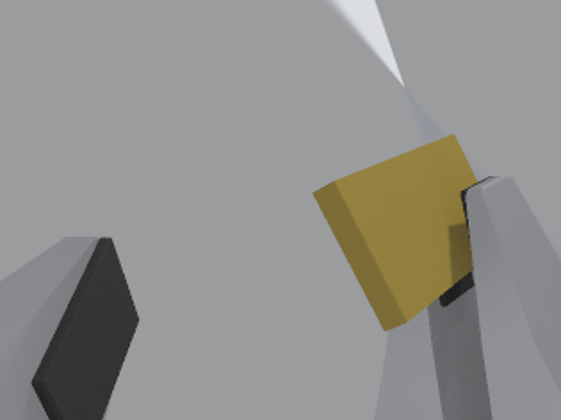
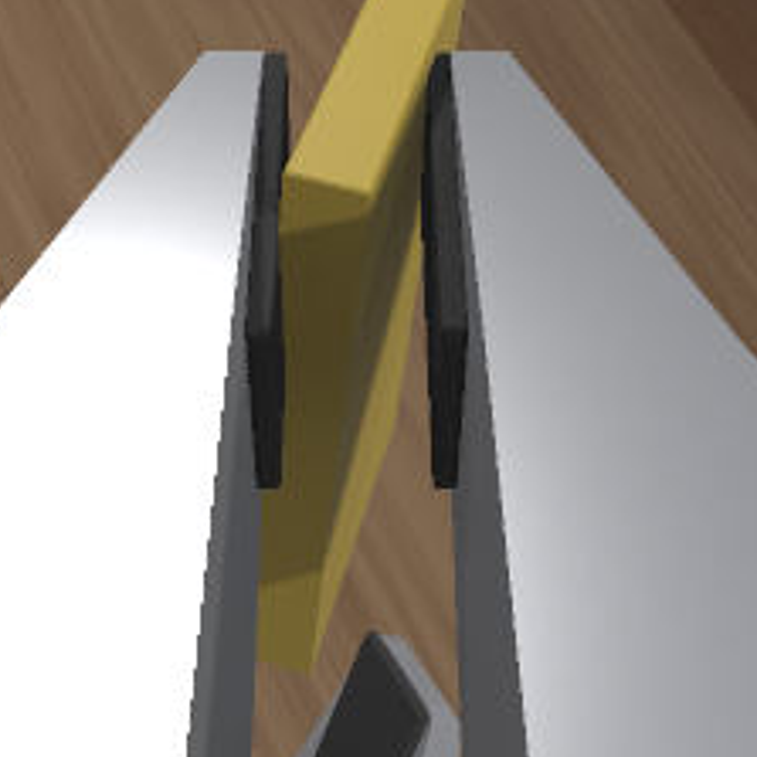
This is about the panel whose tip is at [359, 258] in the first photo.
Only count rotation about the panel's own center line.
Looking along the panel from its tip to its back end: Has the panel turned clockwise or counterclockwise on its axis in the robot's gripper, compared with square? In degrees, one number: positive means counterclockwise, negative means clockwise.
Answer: 16
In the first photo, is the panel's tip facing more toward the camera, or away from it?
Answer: toward
